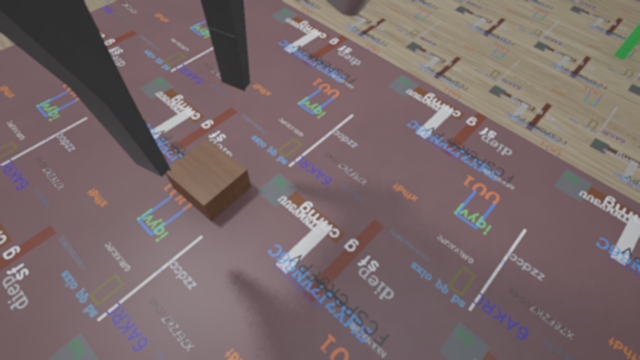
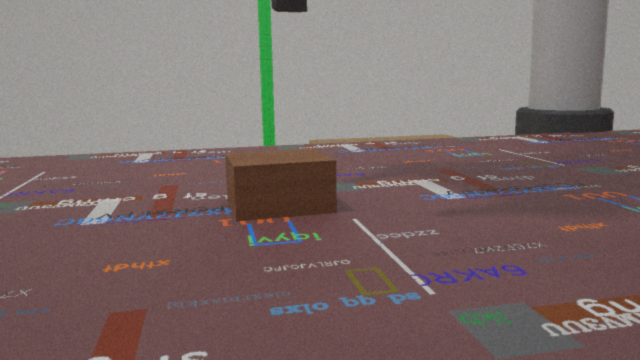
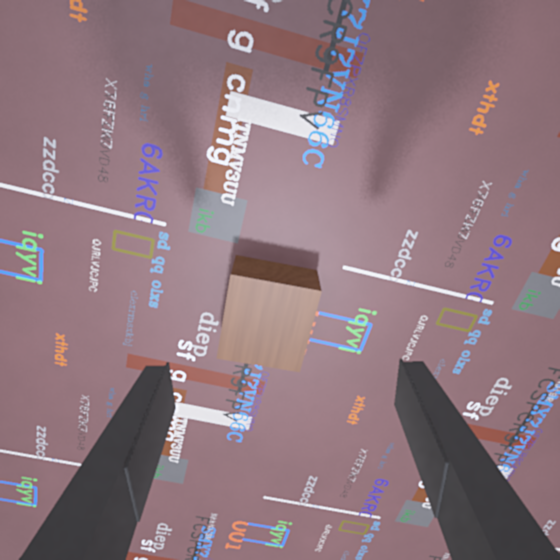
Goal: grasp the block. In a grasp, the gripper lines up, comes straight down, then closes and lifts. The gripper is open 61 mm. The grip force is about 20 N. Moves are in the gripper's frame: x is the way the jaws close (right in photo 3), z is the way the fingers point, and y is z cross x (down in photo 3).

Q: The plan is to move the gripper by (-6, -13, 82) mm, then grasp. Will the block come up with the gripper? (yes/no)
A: no

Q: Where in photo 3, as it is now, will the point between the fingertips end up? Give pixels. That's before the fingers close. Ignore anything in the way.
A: (268, 240)

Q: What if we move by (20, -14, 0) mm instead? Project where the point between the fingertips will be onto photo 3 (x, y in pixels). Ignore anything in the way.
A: (359, 338)

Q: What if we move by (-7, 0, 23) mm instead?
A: (262, 338)
